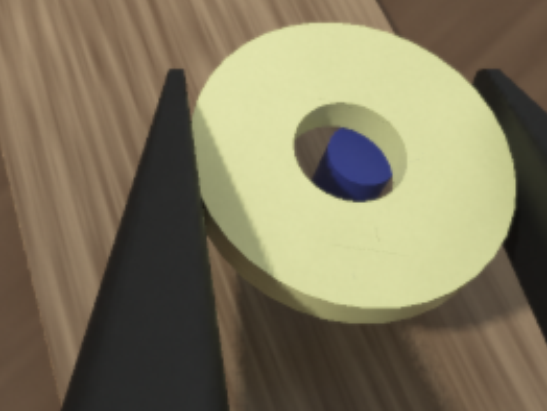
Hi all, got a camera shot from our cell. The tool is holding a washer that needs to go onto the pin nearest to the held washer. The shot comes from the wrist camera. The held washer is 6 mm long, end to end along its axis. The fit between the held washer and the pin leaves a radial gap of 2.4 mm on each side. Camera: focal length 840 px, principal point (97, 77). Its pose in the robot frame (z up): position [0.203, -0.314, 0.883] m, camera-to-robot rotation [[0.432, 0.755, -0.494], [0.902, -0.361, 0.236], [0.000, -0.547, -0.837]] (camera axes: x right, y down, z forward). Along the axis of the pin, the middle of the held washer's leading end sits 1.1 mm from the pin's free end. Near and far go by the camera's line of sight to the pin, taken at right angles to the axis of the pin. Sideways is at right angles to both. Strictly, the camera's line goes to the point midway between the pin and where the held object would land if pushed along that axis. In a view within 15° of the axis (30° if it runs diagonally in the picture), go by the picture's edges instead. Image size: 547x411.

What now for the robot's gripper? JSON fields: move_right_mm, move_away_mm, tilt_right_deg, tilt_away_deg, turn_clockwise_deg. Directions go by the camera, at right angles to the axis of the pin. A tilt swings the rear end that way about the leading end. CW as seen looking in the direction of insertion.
{"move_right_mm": 1.6, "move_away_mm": 5.1, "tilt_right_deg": 0, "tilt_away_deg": 0, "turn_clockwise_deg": 0}
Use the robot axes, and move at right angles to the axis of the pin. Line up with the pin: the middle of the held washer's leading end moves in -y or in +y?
+y
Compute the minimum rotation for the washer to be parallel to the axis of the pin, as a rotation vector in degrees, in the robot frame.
[0, 0, 0]
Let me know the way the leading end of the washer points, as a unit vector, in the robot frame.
[0.00, 0.00, -1.00]
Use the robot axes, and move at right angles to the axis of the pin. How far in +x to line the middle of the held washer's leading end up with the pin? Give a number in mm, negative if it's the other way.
-1.3
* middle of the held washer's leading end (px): (338, 172)
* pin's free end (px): (362, 153)
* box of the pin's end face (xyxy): [328, 124, 397, 184]
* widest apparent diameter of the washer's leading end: 320 px
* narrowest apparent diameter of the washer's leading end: 263 px
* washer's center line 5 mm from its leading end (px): (347, 154)
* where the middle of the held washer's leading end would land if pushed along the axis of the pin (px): (336, 176)
